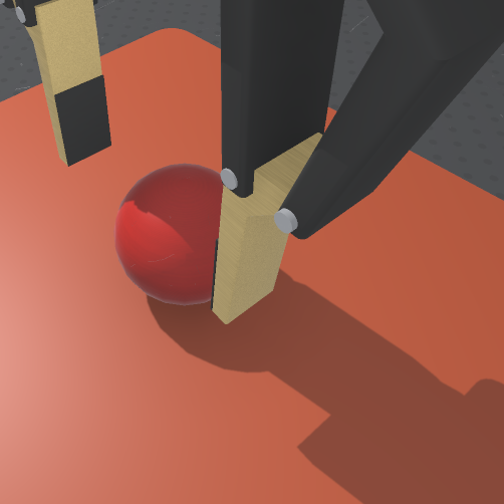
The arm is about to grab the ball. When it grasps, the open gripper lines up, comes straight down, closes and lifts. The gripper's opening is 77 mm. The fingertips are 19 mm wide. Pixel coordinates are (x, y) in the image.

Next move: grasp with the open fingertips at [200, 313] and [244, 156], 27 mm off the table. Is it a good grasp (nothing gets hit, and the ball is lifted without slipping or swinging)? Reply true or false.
true
